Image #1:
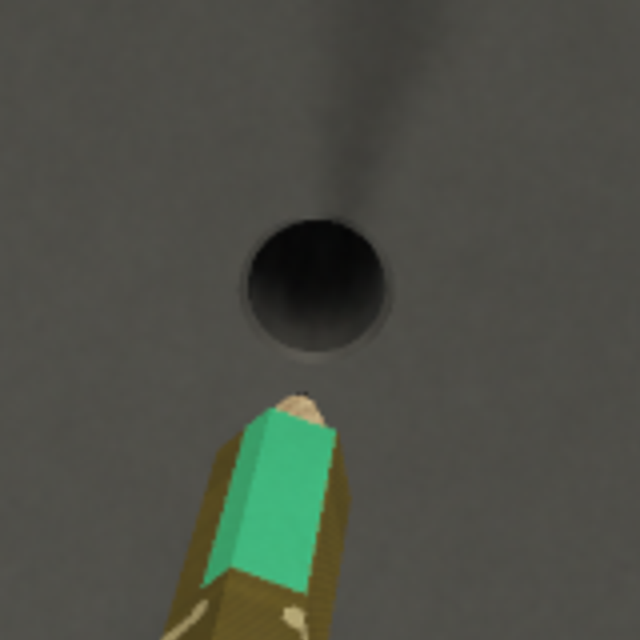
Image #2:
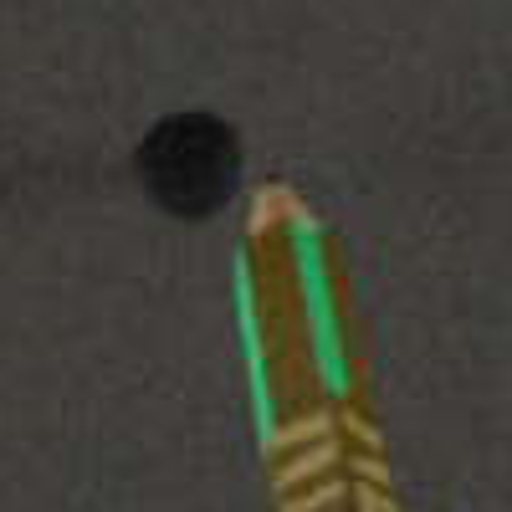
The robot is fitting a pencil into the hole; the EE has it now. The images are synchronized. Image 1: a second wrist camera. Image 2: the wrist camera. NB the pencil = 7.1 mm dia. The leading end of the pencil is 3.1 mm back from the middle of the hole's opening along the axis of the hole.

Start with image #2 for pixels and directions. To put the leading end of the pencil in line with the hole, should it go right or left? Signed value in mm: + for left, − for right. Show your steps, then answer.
Leading end at (270, 177), hole at (190, 169)
Gap along the axis ≈ 3.1 mm
Pushed straight in, it lands at (267, 158)
Its miss has a component of 77.6 px right
Scale that way ≈ 15.27 px/mm
Offset = 77.6 / 15.27 = 5.1 mm
=> 5.1
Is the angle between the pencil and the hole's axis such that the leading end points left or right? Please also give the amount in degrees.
Left, 1 degree
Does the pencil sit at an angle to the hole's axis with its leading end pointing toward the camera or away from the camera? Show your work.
If it were straight, the pencil would be seen about 24° from end-on
It's seen about 29° from end-on
Its back end leans 29 - 24 = 5° away from the camera, so its leading end points toward the camera
=> Toward
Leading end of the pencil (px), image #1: (302, 396)
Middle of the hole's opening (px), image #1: (316, 288)
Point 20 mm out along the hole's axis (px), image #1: (327, 416)
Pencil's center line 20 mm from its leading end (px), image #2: (301, 340)
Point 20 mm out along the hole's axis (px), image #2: (204, 303)
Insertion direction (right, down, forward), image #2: [-0.01, -0.61, 0.79]
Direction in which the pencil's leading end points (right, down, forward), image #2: [-0.05, -0.68, 0.73]
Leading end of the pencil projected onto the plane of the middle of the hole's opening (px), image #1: (300, 377)
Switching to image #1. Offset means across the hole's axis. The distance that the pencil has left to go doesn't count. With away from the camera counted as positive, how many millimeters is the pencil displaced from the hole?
4.9 mm
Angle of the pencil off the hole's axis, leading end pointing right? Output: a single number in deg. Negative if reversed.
6
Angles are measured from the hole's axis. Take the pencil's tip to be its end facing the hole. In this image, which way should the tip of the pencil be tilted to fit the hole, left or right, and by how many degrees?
Left, 6 degrees
